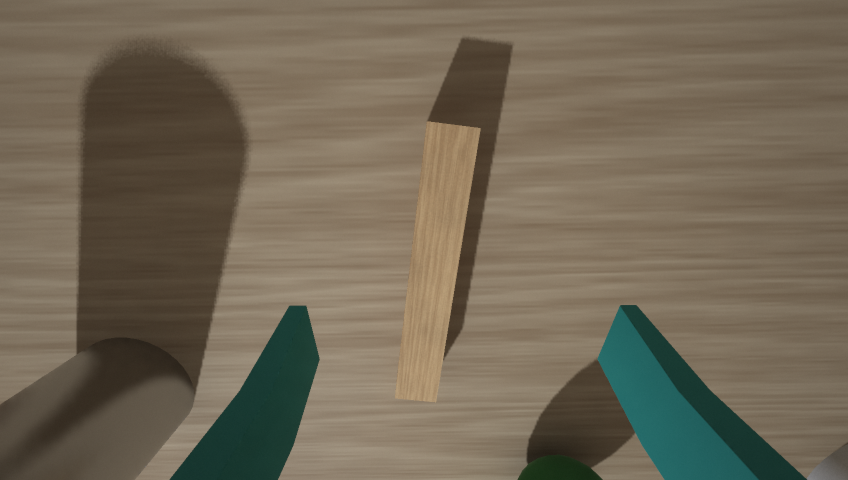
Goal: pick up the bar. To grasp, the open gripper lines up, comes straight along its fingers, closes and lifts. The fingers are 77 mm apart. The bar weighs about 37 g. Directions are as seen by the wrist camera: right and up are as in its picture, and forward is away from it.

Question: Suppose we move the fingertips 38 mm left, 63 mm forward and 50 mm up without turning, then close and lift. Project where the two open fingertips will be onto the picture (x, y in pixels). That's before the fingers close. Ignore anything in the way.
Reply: (273, 182) and (445, 182)

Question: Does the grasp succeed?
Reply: No

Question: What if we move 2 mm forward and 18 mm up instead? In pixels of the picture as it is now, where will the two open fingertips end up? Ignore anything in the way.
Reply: (316, 263) and (603, 263)

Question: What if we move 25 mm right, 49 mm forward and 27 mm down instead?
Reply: (413, 368) and (603, 368)
